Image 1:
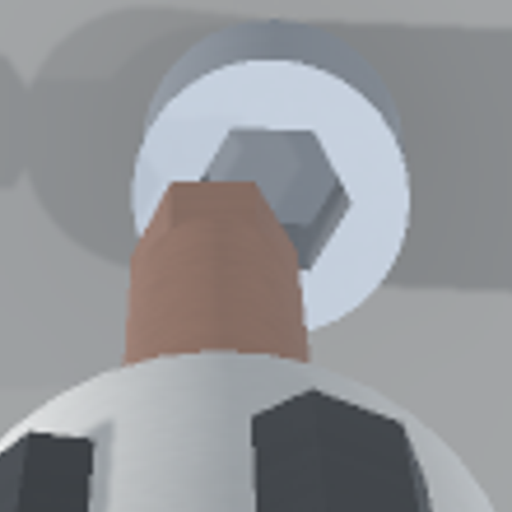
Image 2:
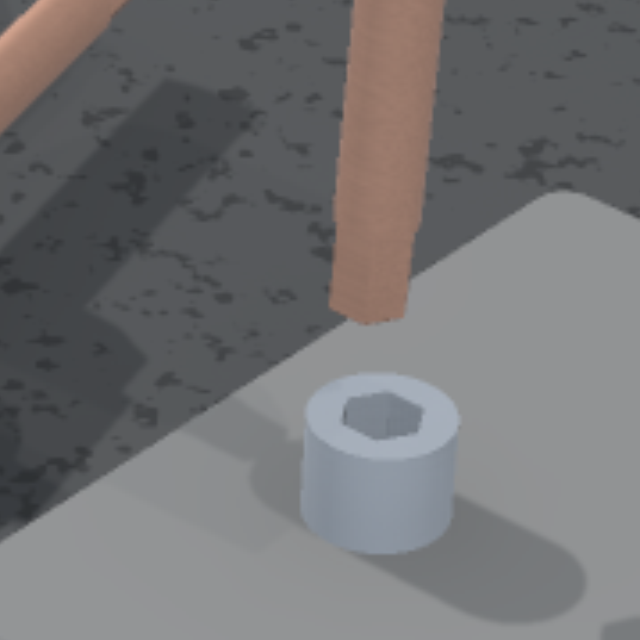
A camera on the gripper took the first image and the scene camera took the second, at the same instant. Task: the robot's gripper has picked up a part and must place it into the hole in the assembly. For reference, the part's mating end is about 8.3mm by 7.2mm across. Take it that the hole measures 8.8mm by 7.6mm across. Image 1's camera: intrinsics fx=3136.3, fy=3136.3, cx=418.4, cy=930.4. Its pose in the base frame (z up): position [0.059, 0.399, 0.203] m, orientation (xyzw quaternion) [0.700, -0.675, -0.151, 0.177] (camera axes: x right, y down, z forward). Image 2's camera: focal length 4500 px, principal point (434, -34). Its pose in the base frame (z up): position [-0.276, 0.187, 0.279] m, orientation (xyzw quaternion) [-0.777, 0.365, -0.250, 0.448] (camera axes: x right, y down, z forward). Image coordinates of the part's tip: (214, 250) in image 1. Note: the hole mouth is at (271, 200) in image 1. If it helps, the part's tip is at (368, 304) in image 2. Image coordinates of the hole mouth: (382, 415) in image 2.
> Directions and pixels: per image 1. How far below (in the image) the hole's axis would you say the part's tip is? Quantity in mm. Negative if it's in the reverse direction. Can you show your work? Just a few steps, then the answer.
Tip at (214, 250), hole at (271, 200)
Gap along the axis ≈ 11.5 mm
Pushed straight in, it lands at (220, 195)
Its miss has a component of 4.9 px up in the image
Scale that way ≈ 18.56 px/mm
Offset = 4.9 / 18.56 = 0.3 mm
=> -0.3
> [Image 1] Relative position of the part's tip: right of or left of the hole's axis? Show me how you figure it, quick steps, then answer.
Tip at (214, 250), hole at (271, 200)
Gap along the axis ≈ 11.5 mm
Pushed straight in, it lands at (220, 195)
Its miss has a component of 50.0 px left
Scale that way ≈ 18.62 px/mm
Offset = 50.0 / 18.62 = 2.7 mm
=> Left
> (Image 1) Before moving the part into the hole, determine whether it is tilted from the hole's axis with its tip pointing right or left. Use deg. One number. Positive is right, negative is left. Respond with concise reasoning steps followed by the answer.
Tip at (214, 250)
30 mm back along its center line: (218, 435)
If it were straight, that would be at (193, 435)
The difference has a component of 25.6 px right
At about 23.87 px/mm, that's 25.6 / 23.87 = 1.1 mm
Its back end leans asin(1.1 / 30) = 2° that way, so its tip points left
=> -2
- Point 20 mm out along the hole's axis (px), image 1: (265, 301)
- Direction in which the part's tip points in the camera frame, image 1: [-0.06, -0.45, 0.89]
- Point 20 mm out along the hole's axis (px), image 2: (394, 240)
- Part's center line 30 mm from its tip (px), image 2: (395, 35)
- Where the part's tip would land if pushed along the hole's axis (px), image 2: (361, 404)
